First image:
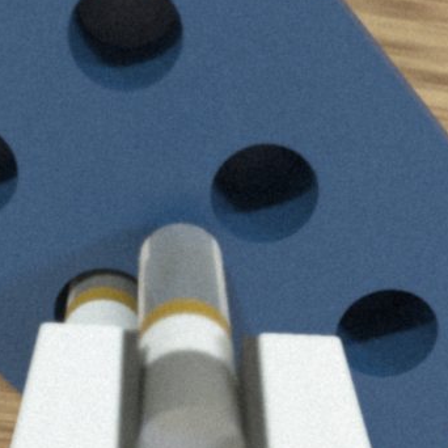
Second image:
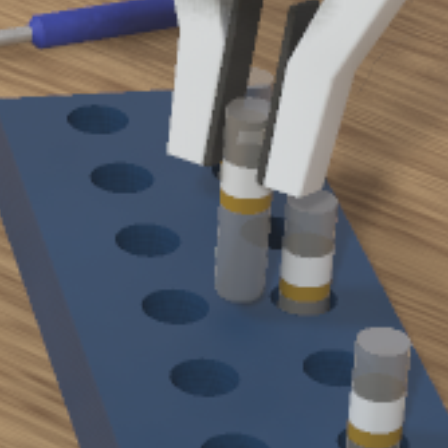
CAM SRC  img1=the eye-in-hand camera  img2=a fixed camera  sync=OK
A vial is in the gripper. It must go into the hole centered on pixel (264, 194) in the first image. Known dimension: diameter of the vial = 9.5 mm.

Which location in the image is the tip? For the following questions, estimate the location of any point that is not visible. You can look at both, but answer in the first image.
(180, 257)

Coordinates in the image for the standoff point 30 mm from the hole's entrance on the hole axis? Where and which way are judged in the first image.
(292, 322)

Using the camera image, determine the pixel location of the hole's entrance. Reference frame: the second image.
(175, 306)

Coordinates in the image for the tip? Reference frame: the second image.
(239, 290)

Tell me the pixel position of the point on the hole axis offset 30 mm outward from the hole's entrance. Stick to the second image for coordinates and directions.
(184, 166)

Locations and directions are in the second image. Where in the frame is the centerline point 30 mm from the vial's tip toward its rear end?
(249, 149)

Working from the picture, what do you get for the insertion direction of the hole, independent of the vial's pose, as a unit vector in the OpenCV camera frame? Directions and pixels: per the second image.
[-0.06, 0.86, 0.50]

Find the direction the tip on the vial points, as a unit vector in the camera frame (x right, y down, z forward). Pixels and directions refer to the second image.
[-0.05, 0.86, 0.51]

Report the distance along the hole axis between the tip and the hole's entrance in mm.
3.6 mm

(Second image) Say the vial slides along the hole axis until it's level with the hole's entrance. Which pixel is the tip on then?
(237, 306)

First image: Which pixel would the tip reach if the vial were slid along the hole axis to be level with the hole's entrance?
(179, 243)

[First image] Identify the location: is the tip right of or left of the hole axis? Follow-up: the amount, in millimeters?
left, 10.7 mm

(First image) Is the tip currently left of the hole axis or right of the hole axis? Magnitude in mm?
left, 10.7 mm

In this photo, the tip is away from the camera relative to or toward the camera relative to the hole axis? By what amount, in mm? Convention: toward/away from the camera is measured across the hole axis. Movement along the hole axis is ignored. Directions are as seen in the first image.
away, 4.9 mm

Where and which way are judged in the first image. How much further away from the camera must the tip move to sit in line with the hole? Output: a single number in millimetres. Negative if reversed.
-4.9

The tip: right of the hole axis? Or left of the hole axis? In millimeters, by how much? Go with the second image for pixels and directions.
right, 11.7 mm

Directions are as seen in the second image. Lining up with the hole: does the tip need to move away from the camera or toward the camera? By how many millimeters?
toward, 1.6 mm
